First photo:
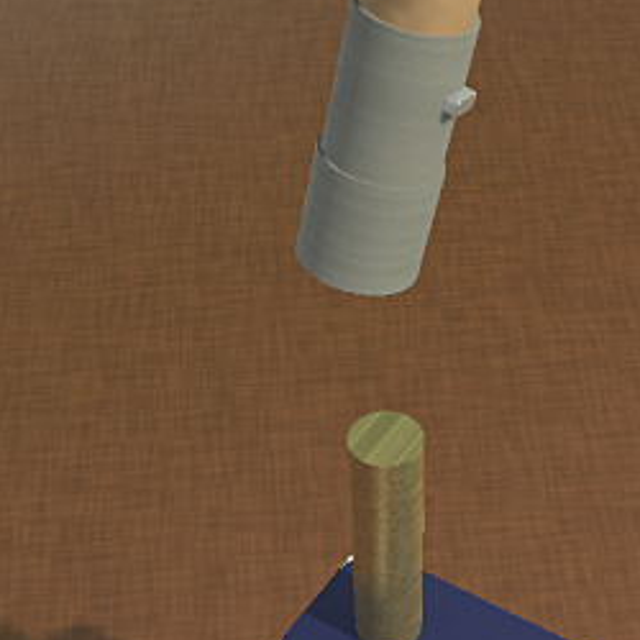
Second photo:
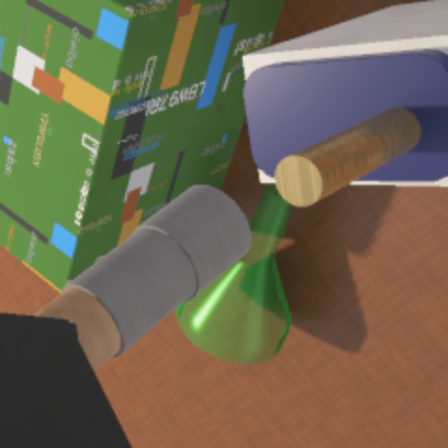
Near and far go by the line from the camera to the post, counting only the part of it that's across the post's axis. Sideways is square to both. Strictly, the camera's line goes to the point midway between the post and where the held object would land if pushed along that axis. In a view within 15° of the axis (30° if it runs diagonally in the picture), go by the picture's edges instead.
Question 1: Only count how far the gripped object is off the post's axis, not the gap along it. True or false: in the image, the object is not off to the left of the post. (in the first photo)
False
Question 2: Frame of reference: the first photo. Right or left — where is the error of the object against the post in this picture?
Left
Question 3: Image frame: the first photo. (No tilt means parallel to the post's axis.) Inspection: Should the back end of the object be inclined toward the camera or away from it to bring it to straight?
The back end should be inclined 7° toward the camera.
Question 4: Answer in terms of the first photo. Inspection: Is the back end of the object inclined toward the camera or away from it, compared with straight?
The back end is inclined 7° away from the camera.
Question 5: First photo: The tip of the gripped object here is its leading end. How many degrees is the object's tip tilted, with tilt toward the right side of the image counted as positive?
-13°
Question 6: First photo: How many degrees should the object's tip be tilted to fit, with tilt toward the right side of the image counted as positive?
13°
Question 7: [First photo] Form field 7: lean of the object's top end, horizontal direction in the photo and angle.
Right, 13°
